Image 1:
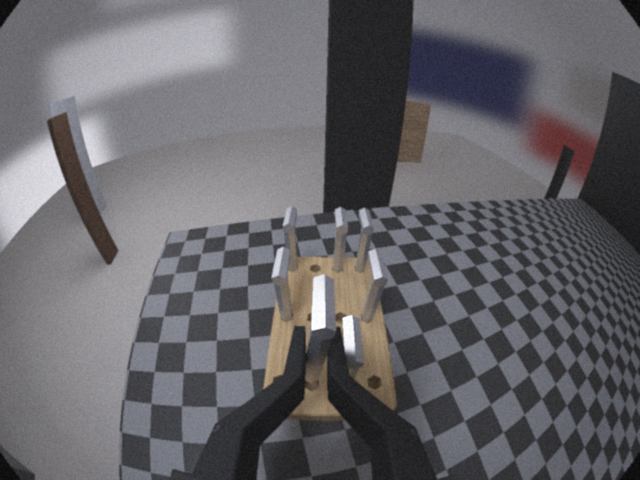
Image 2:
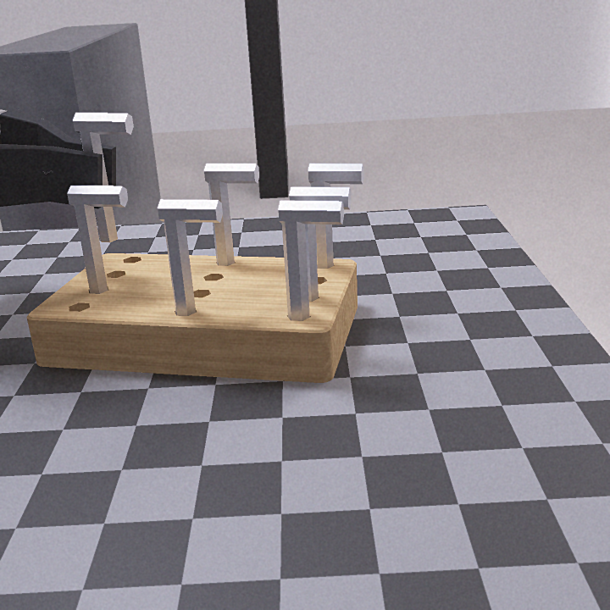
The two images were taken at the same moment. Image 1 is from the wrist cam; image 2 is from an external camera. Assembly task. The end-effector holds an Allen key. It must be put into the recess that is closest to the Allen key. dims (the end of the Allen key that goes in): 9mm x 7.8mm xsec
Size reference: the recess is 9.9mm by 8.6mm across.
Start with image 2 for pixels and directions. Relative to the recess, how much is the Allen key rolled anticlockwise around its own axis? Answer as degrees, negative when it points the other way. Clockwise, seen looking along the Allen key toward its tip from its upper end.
0

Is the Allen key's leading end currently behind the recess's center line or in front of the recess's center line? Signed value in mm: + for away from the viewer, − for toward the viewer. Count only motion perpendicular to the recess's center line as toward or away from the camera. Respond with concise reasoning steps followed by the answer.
Image 2: tip at (108, 239), recess at (116, 274)
Image 1: tip at (311, 375), recess at (311, 383)
Let g be the gap along the axis, d the offset away from image 2's camera, and s the offset to the right in image 2
s ≈ -0.7 mm
In image 2 it looks 16.3 mm out along the axis: 0.94 g + 0.35 d = 16.3
In image 1 it looks 0.0 mm across the axis (right is positive): -0.91 d - 0.41 s = 0.0
Solving: g = 17.2 mm, d = 0.3 mm
Answer: 0.3

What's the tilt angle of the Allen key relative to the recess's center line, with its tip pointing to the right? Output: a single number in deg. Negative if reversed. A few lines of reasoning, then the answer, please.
Tip at (108, 239)
50 mm back along its center line: (89, 132)
If it were straight, that would be at (91, 130)
The difference has a component of 1.9 px to the left
At about 2.39 px/mm, that's 1.9 / 2.39 = 0.8 mm
Its upper end leans asin(0.8 / 50) = 1° that way, so its tip points to the right
Answer: 1

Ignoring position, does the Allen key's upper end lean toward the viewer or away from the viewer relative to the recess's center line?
toward
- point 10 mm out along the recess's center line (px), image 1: (311, 378)
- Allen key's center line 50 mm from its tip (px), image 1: (321, 328)
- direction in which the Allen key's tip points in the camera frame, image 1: [-0.10, 0.79, 0.61]
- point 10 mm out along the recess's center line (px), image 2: (112, 254)
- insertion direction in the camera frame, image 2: [0.05, 0.91, 0.41]
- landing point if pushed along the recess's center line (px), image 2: (114, 274)
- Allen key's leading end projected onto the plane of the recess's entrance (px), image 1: (311, 384)

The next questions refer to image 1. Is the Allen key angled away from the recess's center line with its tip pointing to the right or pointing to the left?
left
